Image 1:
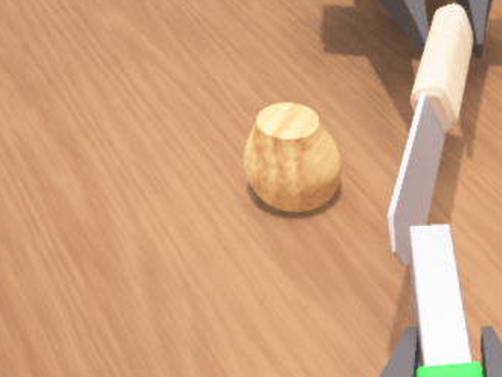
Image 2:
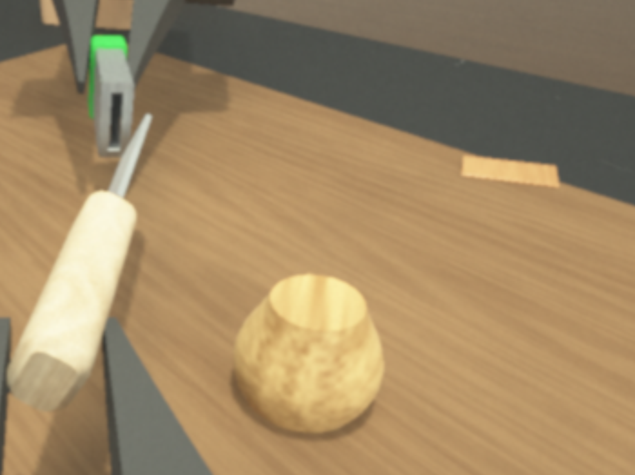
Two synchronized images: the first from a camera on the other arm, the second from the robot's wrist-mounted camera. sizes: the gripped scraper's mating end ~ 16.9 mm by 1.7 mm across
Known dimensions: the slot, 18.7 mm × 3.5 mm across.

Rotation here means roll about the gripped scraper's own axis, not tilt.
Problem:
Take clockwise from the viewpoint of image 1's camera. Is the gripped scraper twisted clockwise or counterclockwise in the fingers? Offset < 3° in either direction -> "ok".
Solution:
Counterclockwise

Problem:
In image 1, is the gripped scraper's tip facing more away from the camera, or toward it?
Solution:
Toward
